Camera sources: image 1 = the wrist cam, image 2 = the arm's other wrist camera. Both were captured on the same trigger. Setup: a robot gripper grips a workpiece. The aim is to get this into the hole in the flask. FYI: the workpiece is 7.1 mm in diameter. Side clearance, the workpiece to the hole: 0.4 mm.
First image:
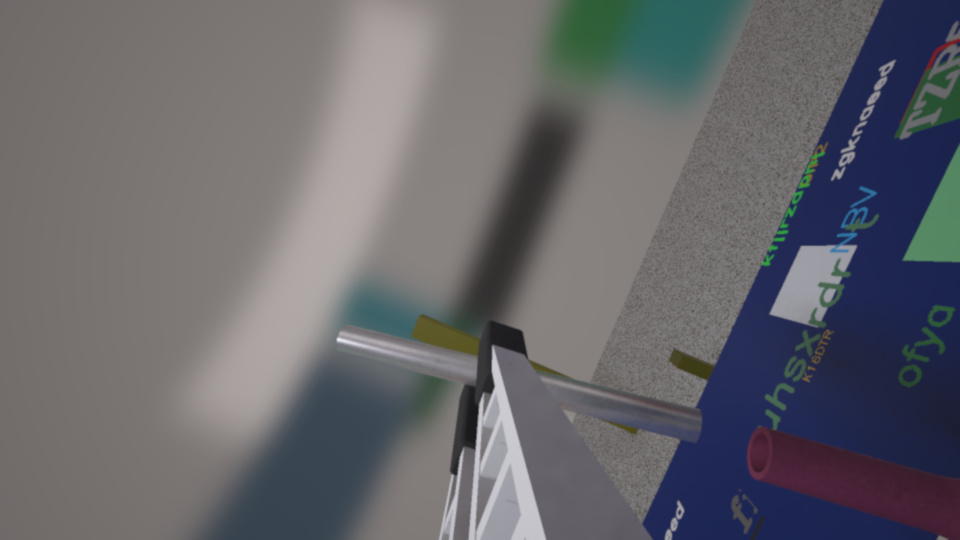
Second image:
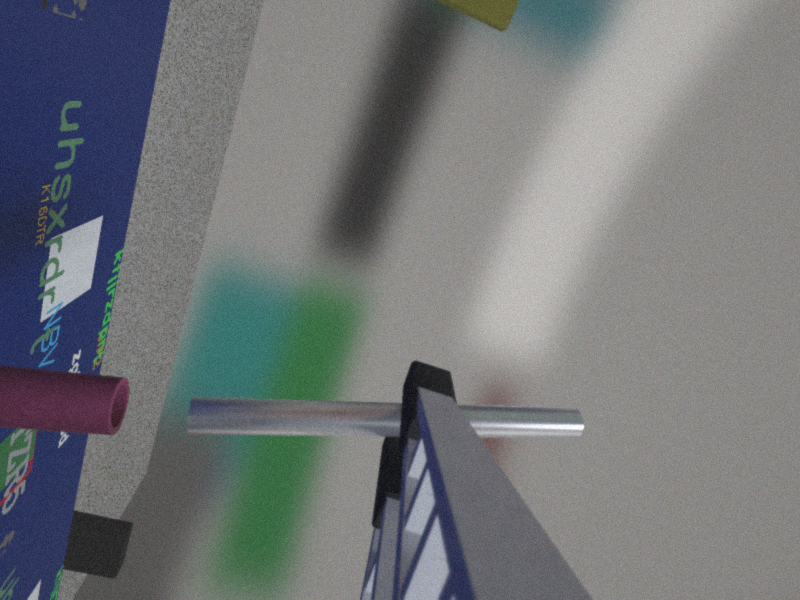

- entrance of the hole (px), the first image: (759, 452)
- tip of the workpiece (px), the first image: (696, 425)
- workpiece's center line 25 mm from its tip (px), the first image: (578, 396)
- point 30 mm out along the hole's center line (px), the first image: (611, 409)
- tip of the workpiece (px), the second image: (191, 415)
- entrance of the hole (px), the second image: (119, 406)
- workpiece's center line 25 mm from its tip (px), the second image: (320, 418)
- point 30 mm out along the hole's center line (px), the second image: (284, 420)
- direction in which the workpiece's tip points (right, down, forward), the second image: [-0.97, -0.08, -0.24]
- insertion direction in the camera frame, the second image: [-0.96, -0.14, -0.23]
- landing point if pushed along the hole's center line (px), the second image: (121, 409)
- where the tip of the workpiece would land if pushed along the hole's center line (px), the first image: (759, 443)

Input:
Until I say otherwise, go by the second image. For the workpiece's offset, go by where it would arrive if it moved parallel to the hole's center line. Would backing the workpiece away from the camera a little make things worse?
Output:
Yes

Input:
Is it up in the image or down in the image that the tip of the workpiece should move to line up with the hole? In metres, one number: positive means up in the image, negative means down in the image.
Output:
+0.0006

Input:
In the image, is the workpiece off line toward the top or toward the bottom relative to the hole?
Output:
Toward the bottom

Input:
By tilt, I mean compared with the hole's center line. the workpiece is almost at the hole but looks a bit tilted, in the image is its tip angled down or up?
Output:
its tip is angled down.

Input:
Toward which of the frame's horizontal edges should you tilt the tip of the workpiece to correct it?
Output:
Toward the top edge
